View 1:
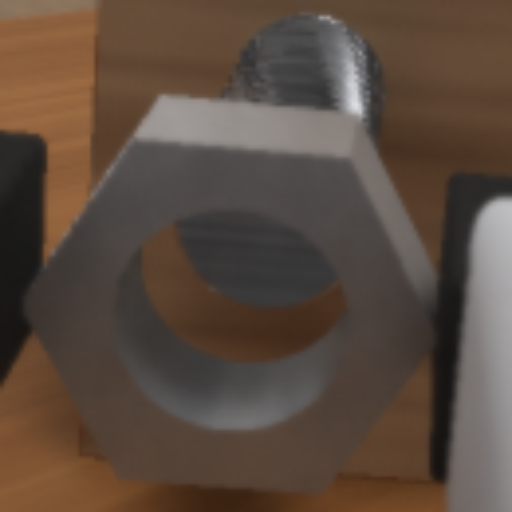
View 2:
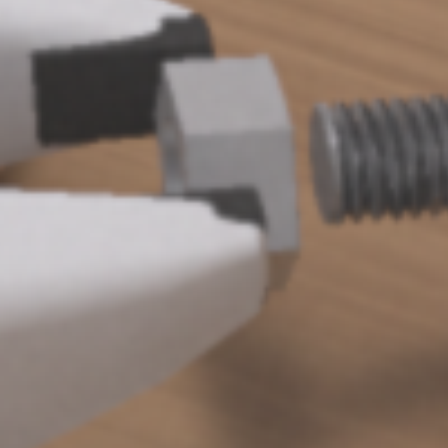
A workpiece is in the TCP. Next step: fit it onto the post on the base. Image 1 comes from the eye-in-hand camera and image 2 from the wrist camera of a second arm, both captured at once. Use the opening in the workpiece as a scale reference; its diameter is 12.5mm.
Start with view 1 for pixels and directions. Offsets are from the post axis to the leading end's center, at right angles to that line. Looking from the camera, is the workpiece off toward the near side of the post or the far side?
Far side
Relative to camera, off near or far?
Far
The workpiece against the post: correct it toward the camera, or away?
toward the camera
